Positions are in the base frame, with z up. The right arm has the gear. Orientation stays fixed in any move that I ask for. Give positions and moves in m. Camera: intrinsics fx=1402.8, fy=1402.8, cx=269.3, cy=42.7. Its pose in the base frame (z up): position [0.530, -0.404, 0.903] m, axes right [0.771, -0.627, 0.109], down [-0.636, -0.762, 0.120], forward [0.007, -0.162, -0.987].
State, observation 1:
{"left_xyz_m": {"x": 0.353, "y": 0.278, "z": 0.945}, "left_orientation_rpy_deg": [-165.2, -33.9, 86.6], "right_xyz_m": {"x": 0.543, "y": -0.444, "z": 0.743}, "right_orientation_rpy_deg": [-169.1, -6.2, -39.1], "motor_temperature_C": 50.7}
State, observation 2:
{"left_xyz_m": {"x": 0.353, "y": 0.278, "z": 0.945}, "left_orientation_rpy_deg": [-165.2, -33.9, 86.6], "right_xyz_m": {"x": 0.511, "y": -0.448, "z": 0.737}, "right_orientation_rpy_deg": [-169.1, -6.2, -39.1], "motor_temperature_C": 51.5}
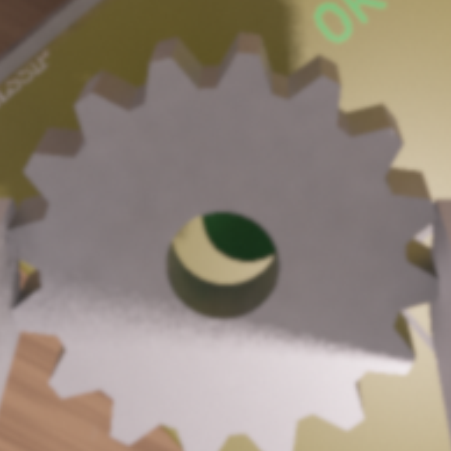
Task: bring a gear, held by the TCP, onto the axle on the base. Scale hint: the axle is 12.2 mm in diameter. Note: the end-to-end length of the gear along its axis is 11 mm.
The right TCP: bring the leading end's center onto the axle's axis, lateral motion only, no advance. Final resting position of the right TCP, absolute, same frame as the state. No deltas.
{"x": 0.514, "y": -0.450, "z": 0.737}
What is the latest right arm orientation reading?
[-169.1, -6.2, -39.1]
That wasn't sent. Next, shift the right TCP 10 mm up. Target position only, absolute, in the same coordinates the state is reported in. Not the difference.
{"x": 0.511, "y": -0.448, "z": 0.747}
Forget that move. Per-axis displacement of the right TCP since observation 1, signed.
{"x": -0.032, "y": -0.004, "z": -0.006}
